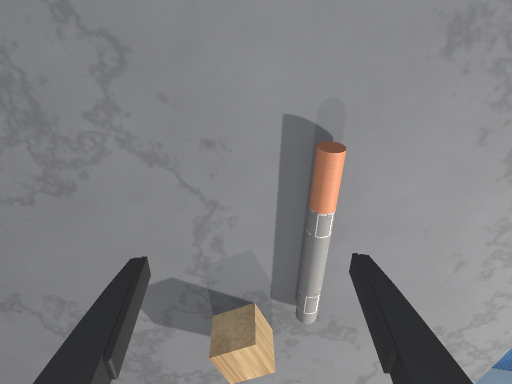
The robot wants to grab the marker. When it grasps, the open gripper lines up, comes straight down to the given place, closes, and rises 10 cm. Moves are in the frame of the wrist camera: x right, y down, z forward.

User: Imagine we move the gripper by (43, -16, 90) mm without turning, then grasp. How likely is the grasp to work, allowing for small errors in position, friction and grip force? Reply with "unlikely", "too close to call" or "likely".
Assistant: too close to call

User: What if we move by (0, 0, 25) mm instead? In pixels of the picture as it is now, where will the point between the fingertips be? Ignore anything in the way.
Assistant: (251, 251)

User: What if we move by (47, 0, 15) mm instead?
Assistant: (369, 256)

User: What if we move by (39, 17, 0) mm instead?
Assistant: (360, 312)

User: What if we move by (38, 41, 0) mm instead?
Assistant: (357, 378)
